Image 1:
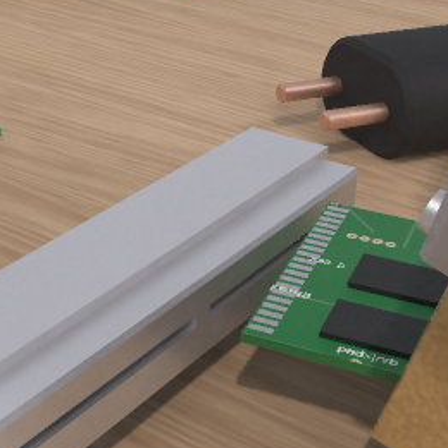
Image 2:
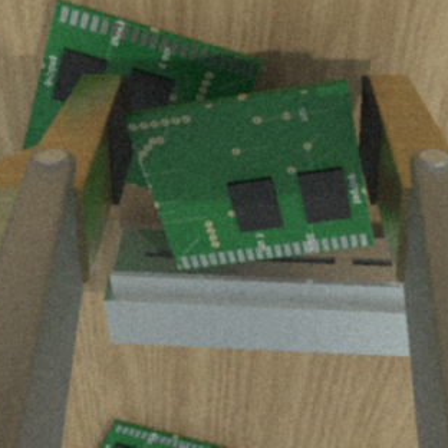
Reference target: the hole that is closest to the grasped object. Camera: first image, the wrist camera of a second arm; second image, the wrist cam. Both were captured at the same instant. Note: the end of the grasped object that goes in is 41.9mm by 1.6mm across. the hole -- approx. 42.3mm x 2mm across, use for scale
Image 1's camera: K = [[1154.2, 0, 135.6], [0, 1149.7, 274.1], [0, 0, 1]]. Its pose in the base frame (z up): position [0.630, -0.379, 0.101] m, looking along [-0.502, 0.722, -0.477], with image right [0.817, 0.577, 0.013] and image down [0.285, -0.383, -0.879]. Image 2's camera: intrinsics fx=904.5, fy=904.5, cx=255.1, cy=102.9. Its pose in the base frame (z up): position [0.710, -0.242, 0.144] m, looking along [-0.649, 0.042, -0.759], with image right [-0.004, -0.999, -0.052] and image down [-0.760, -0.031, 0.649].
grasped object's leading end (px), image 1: (288, 265)
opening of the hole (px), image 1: (280, 257)
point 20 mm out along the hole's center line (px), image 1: (395, 294)
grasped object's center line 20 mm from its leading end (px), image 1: (419, 296)
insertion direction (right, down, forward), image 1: [-0.81, -0.29, 0.50]
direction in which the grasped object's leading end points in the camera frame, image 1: [-0.91, -0.23, 0.34]
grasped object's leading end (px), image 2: (275, 255)
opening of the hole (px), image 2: (239, 256)
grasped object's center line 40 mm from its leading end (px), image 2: (237, 111)
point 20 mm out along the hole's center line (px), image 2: (237, 193)
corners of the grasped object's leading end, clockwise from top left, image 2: (181, 264), (372, 240), (373, 245), (180, 270)
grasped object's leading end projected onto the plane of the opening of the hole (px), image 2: (275, 272)
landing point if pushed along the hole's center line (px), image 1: (256, 255)

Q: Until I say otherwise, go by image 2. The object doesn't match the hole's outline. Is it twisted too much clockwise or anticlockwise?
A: anticlockwise

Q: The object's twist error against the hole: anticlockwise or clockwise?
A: The twist error is anticlockwise.

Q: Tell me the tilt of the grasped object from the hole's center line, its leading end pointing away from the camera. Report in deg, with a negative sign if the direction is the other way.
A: -2.1

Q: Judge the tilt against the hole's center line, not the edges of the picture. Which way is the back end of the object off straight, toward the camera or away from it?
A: Away from the camera, by 2.1°.

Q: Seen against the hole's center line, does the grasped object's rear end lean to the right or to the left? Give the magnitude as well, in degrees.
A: left, 11.0°

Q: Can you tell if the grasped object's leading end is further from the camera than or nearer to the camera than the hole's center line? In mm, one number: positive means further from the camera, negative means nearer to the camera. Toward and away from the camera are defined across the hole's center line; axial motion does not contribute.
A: -4.3

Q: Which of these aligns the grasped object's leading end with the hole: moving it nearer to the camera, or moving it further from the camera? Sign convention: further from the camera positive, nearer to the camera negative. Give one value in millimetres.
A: 4.3

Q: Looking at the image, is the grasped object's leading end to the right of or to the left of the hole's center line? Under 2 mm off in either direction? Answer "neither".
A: right

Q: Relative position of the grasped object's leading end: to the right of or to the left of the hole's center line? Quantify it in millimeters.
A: right, 7.9 mm

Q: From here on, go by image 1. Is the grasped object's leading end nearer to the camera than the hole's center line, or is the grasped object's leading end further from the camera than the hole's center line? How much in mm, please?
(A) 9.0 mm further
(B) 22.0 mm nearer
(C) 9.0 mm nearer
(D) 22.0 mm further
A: C

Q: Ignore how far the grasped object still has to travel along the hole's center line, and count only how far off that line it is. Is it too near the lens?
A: Yes

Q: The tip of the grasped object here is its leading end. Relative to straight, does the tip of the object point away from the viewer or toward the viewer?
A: toward
